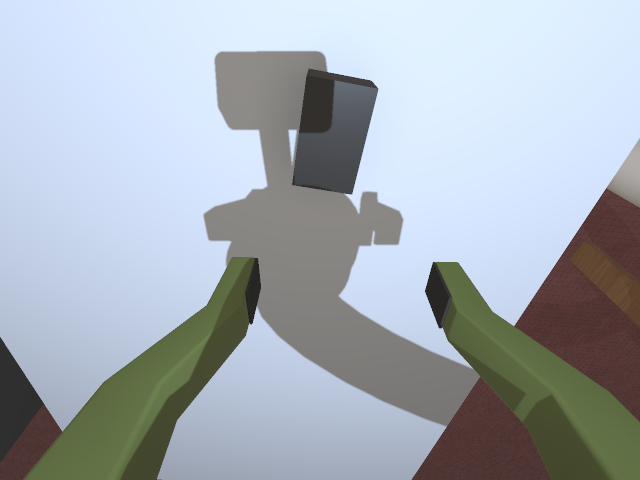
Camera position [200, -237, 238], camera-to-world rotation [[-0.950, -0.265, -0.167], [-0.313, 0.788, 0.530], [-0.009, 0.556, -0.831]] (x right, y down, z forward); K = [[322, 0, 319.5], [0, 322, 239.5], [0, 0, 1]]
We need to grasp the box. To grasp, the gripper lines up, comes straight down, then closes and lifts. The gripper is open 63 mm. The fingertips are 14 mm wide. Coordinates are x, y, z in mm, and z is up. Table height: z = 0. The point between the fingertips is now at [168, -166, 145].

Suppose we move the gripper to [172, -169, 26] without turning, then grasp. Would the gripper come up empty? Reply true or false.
false
